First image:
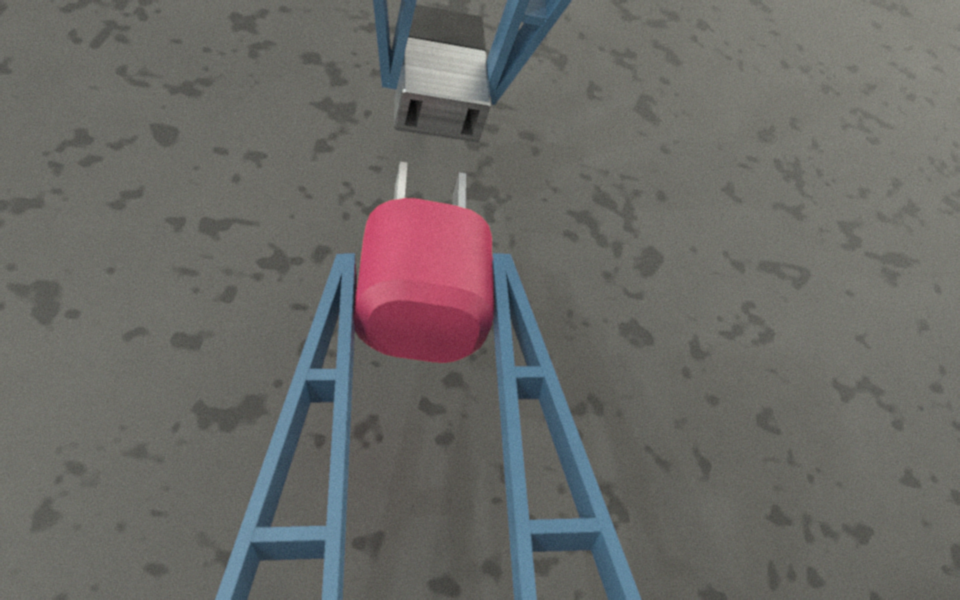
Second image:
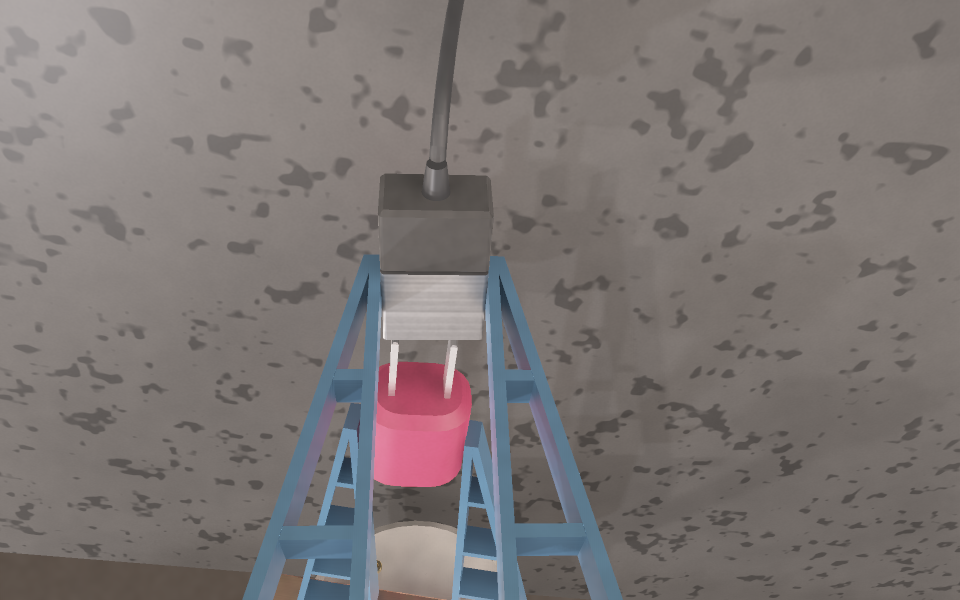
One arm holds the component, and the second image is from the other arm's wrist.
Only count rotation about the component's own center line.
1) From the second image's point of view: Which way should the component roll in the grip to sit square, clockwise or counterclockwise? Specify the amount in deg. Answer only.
10 deg clockwise
